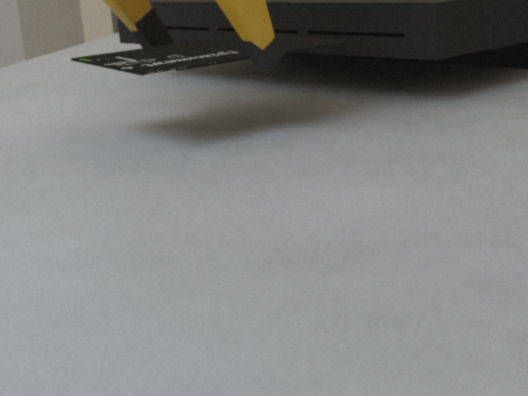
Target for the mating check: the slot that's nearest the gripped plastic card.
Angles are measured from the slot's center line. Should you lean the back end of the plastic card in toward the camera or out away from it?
toward
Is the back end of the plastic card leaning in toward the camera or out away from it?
away
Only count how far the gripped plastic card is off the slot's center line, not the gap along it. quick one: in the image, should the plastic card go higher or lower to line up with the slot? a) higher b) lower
b
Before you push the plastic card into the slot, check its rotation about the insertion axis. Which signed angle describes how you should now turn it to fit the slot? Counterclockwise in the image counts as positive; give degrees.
+2°
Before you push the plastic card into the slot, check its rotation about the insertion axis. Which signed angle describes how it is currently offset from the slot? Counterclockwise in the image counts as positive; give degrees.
-2°
